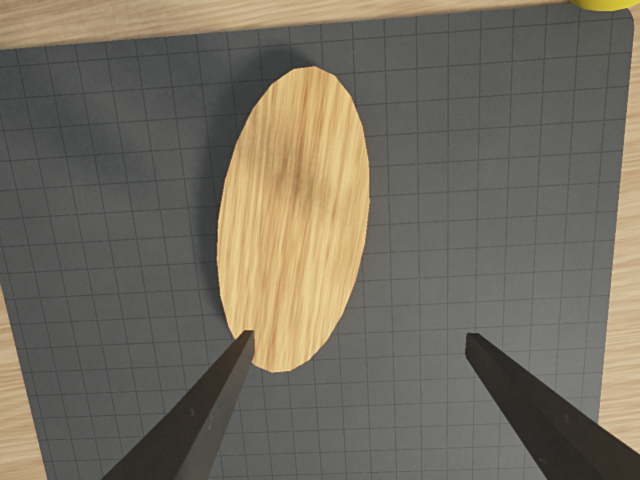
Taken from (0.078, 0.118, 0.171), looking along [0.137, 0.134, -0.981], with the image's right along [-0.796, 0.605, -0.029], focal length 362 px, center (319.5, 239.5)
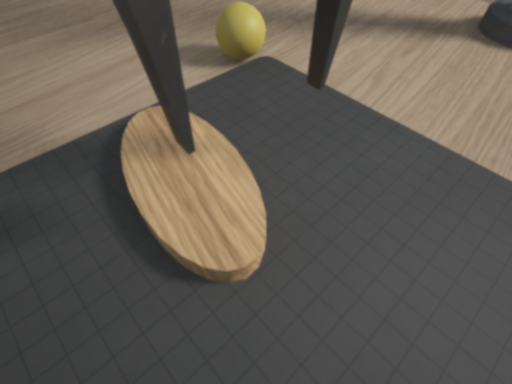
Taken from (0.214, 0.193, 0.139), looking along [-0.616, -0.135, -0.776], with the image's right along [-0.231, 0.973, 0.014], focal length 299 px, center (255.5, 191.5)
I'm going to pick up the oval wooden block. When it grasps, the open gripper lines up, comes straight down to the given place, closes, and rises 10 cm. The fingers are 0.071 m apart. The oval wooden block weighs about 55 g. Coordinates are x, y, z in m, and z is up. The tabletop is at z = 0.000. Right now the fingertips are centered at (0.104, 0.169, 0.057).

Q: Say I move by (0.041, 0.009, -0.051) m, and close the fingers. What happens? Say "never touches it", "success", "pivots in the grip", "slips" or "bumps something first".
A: slips

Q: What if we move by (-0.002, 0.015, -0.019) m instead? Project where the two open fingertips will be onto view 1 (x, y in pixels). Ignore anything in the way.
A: (292, 345) and (474, 347)

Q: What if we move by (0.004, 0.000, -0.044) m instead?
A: (267, 301) and (423, 303)

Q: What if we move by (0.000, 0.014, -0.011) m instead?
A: (283, 354) and (475, 357)
